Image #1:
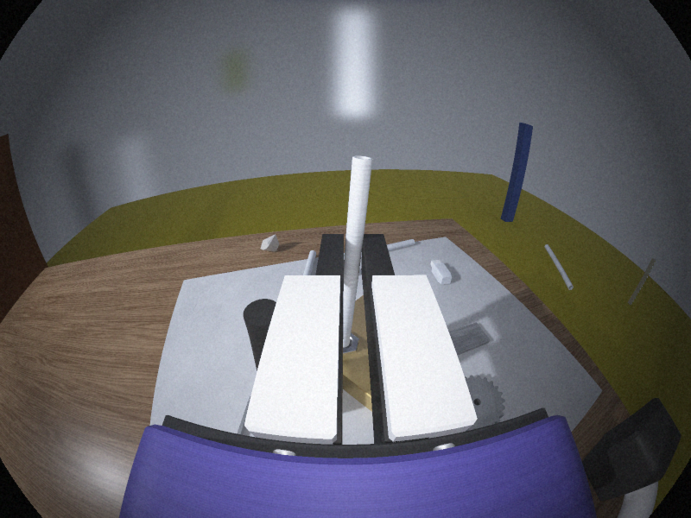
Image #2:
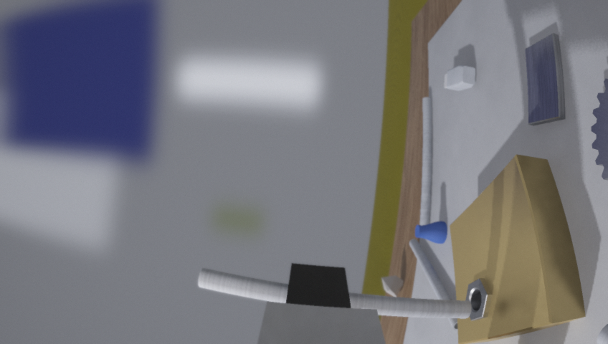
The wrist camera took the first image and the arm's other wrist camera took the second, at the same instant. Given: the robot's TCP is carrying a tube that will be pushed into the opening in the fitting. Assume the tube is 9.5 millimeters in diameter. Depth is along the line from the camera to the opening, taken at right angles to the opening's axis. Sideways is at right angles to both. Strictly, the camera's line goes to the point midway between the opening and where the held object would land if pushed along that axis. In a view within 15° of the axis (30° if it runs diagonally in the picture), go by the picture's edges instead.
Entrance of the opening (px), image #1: (344, 341)
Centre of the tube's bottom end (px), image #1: (343, 342)
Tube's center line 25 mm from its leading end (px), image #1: (345, 321)
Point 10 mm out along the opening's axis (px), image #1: (344, 334)
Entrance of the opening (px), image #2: (475, 299)
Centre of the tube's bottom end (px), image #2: (466, 309)
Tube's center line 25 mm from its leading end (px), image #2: (424, 308)
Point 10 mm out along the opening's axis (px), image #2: (459, 300)
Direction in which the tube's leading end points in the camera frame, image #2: [0.99, 0.16, 0.02]
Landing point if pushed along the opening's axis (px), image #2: (479, 308)
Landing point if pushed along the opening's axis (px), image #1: (343, 348)
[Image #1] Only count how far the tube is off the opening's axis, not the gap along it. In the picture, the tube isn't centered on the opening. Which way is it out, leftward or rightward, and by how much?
Leftward, 1 mm
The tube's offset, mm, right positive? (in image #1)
-1 mm
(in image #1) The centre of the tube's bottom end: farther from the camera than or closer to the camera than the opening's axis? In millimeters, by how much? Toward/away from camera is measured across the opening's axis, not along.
7 mm closer
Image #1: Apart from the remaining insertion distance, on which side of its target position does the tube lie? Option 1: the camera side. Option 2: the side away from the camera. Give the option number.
1
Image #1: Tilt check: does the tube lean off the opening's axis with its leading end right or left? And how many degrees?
4 degrees left
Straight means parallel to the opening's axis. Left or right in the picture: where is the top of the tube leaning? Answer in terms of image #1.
Right
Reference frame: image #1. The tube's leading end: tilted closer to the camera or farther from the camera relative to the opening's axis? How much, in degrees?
0 degrees
